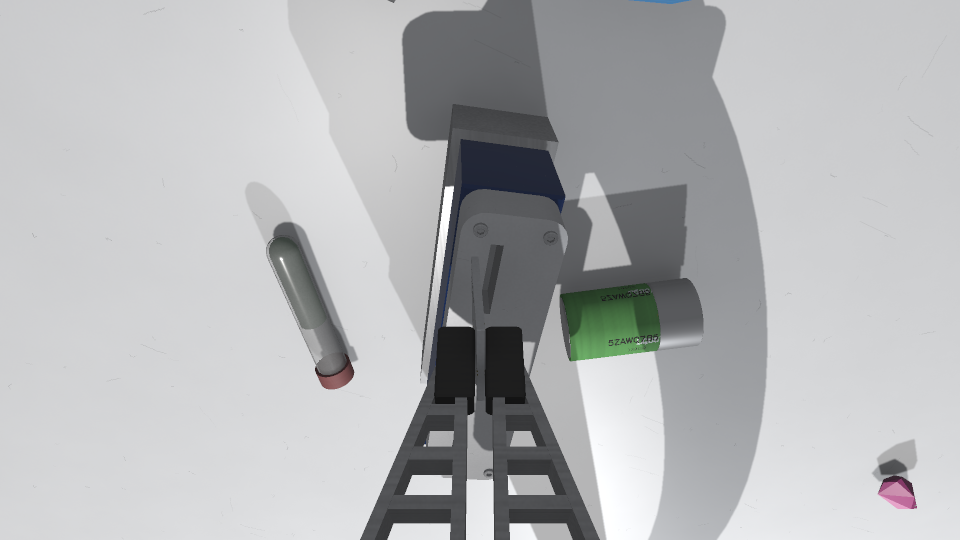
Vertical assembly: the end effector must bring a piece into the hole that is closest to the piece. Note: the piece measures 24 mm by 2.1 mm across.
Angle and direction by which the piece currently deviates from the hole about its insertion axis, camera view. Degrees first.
9° counterclockwise
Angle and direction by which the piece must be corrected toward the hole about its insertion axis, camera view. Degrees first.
9° clockwise
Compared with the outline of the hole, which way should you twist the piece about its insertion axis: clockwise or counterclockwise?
Twist it clockwise.
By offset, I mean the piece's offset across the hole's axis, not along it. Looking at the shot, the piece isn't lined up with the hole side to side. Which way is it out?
Left
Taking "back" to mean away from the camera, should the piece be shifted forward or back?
back
